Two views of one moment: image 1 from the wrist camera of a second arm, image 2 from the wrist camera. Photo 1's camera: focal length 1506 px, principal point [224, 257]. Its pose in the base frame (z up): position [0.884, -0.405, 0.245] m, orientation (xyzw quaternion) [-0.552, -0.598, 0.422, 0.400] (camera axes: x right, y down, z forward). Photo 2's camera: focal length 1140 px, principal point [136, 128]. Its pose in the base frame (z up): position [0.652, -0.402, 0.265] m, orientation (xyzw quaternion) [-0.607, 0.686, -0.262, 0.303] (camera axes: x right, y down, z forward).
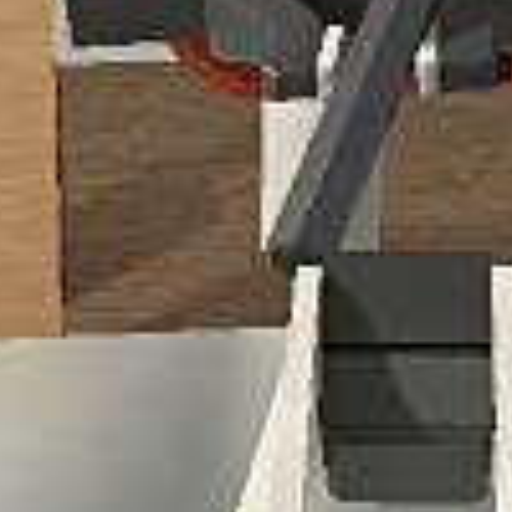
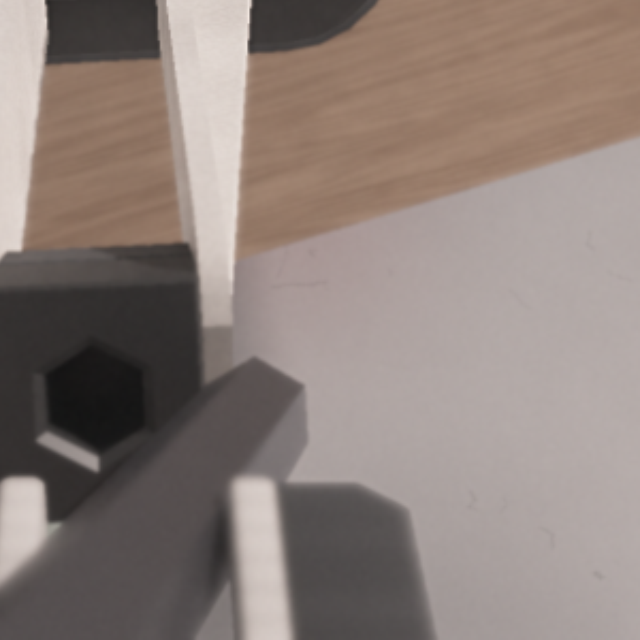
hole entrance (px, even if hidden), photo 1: [406, 293]
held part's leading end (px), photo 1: [295, 264]
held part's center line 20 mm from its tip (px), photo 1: [349, 137]
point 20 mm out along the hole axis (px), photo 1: [406, 158]
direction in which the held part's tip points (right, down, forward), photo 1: [-0.37, 0.83, -0.43]
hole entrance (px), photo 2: [94, 403]
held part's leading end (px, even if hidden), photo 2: [259, 410]
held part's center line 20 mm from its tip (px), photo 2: [193, 493]
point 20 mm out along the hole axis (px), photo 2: [82, 484]
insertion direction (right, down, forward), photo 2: [0.00, -0.04, 1.00]
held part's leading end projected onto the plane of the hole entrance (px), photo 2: [254, 396]
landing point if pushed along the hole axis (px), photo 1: [294, 293]
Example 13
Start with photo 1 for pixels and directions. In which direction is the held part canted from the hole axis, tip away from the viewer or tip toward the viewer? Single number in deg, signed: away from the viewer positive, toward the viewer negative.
2
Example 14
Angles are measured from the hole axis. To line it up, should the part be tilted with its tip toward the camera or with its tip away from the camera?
Tilt it 2° with its tip toward the camera.
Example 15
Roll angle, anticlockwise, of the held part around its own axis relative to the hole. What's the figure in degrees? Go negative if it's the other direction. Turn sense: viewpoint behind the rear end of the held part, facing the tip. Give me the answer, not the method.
0
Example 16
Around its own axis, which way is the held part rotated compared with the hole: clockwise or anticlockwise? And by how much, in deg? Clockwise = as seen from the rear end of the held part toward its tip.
0°
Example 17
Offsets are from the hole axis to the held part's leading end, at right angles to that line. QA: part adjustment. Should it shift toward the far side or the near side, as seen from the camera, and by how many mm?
Near side, 0.8 mm
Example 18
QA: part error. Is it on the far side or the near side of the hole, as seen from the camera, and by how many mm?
Far side, 0.8 mm
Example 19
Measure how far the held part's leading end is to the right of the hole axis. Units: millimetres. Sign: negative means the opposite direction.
-13.8
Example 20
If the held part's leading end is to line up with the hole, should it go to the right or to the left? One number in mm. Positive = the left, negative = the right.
-13.8
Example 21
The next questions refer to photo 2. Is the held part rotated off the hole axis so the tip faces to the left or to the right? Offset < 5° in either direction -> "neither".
right
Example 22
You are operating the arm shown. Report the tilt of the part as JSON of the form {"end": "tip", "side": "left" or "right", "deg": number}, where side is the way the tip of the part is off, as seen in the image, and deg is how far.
{"end": "tip", "side": "right", "deg": 18}
